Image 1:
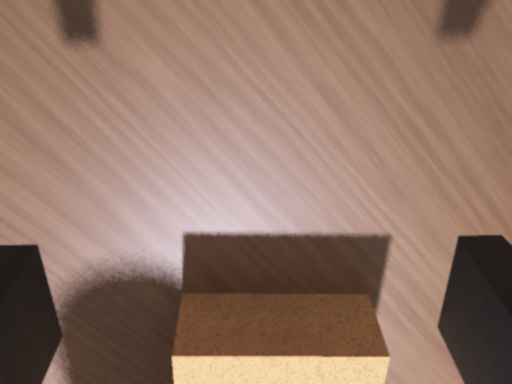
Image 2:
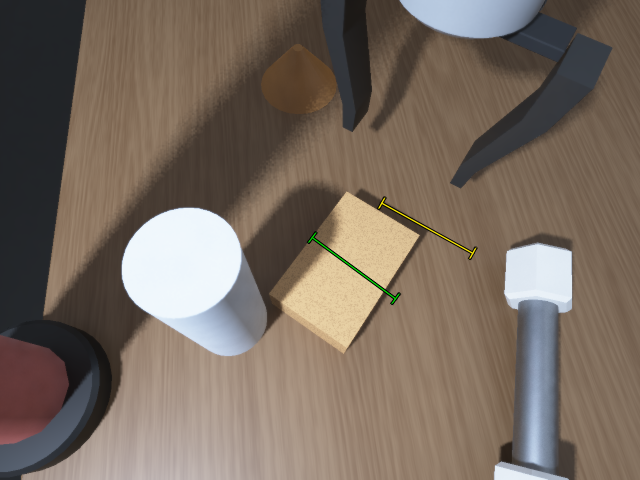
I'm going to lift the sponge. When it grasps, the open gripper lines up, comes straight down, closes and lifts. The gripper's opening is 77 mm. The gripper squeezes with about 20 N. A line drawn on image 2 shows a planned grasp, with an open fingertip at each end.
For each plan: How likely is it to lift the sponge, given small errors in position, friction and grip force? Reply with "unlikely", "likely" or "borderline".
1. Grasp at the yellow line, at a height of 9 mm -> unlikely
